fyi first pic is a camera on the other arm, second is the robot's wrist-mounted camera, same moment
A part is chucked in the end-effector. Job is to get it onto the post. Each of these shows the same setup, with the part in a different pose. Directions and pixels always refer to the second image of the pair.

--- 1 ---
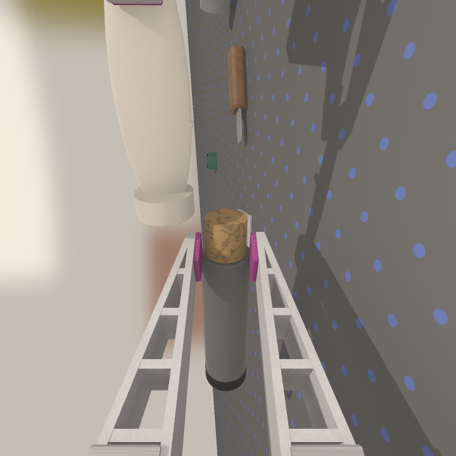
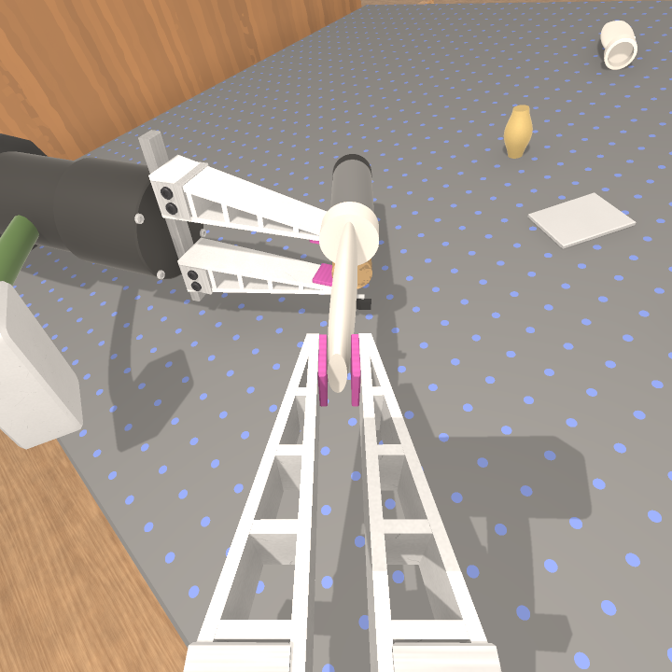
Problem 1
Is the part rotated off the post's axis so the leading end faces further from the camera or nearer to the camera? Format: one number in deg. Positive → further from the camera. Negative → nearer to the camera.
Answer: 0

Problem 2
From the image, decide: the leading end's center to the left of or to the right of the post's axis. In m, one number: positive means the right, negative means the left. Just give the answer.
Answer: -0.0009

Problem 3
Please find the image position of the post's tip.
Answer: (351, 273)

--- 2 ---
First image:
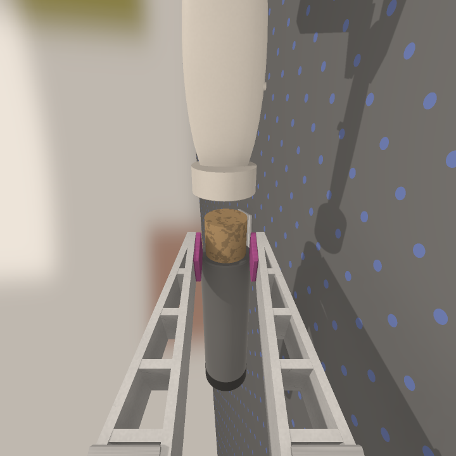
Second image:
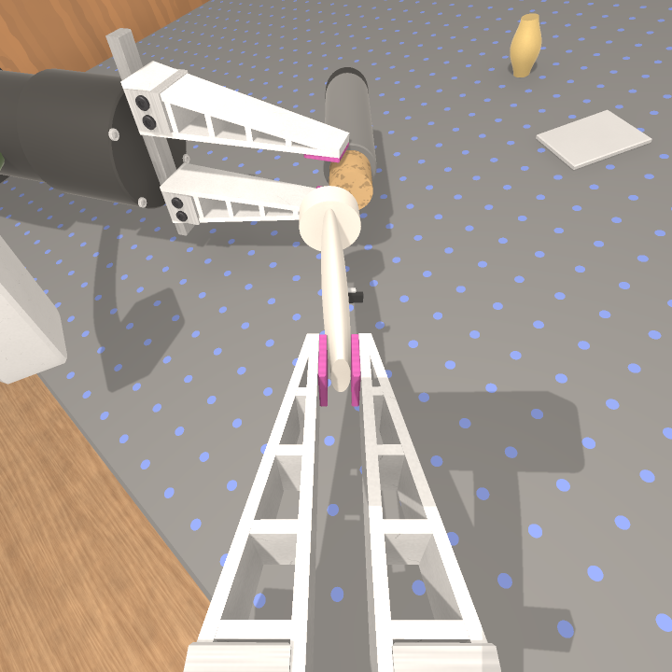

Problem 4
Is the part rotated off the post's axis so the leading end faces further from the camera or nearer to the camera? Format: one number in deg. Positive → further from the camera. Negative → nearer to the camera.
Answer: 0

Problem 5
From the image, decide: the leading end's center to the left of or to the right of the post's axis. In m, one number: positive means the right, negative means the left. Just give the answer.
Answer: -0.0095

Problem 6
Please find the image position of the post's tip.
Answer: (351, 192)

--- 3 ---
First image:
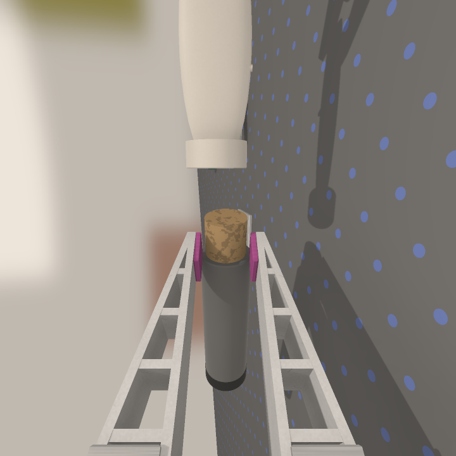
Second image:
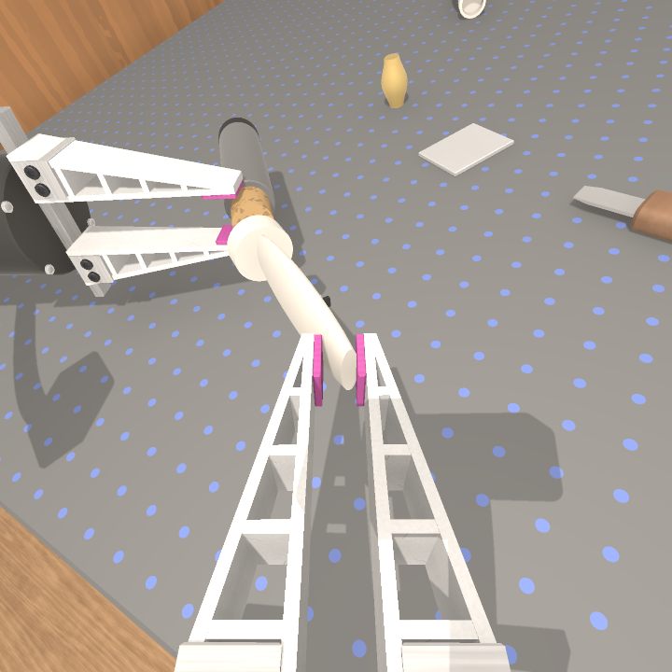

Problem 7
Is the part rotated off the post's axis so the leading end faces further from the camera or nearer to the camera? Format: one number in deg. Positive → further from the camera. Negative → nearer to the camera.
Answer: 1

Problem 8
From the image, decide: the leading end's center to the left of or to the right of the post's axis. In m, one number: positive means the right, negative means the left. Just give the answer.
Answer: -0.0003

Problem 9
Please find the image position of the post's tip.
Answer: (253, 223)

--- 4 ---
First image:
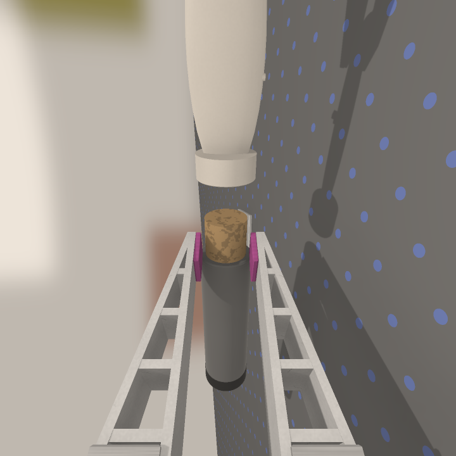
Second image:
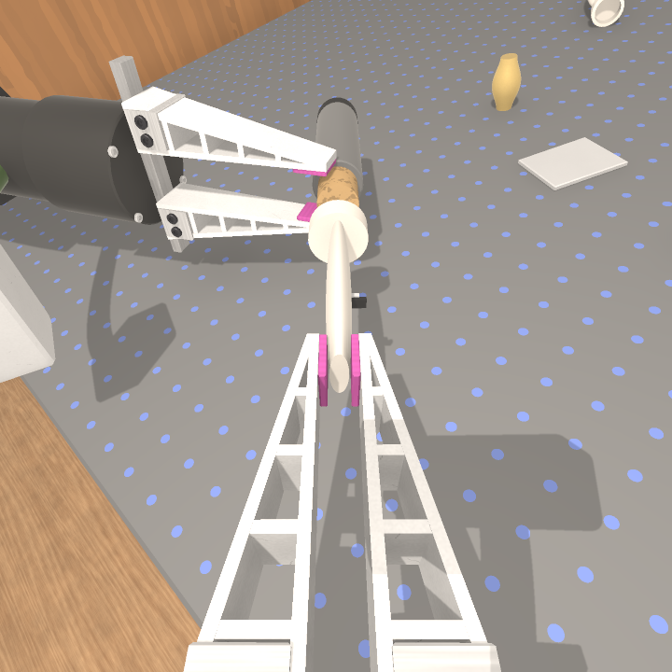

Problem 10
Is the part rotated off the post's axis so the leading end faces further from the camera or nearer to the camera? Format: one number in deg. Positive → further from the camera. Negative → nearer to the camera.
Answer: 0

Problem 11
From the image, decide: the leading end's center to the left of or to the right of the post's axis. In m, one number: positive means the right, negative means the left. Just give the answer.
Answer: 0.0000

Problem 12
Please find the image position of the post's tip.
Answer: (337, 204)

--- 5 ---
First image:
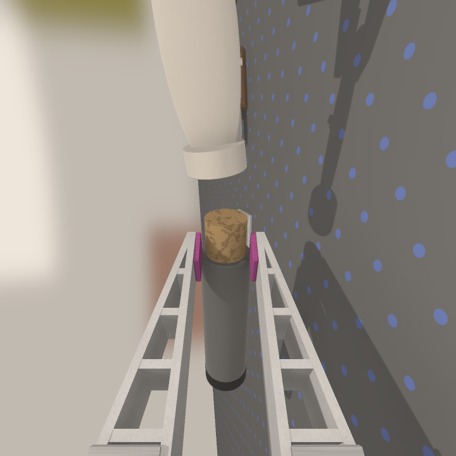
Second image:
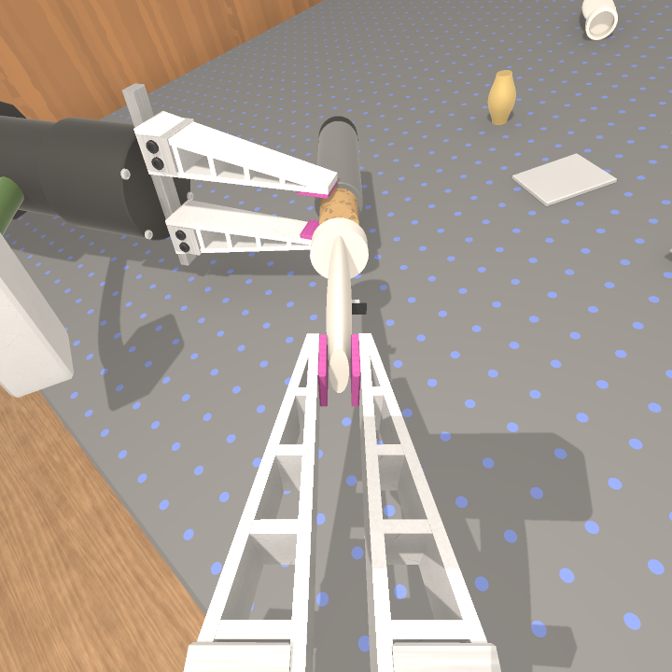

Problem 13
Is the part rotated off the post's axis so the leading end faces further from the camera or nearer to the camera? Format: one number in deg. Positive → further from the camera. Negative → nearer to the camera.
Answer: 7

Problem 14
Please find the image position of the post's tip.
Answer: (339, 225)
